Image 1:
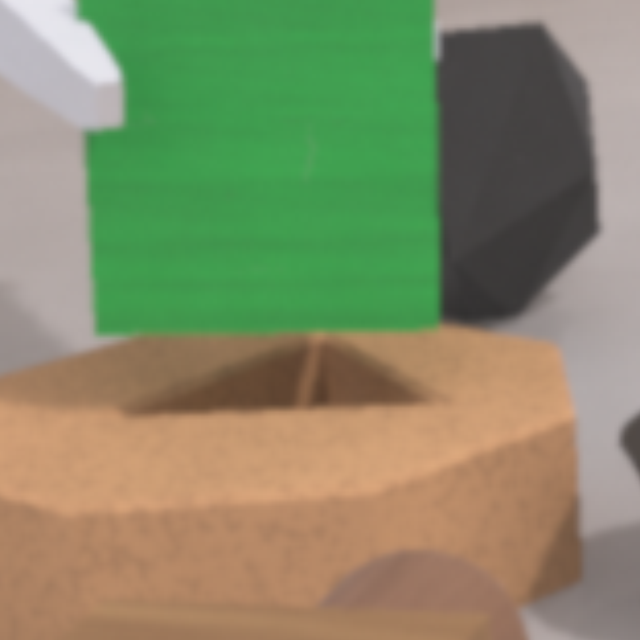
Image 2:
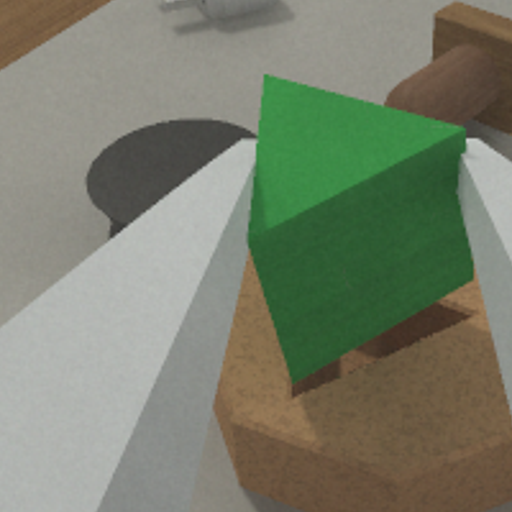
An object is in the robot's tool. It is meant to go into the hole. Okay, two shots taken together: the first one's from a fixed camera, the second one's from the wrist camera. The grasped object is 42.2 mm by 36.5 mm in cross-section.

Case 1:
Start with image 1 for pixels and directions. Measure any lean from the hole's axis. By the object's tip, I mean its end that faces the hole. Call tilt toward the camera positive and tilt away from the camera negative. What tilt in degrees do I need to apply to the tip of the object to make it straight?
-10°

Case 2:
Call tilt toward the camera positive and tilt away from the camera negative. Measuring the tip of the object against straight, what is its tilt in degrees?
+10°

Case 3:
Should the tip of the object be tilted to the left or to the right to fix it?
The tip should be tilted to the right.

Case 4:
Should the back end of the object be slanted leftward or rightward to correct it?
It should be slanted leftward.

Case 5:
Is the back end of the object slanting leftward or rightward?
It slants rightward.
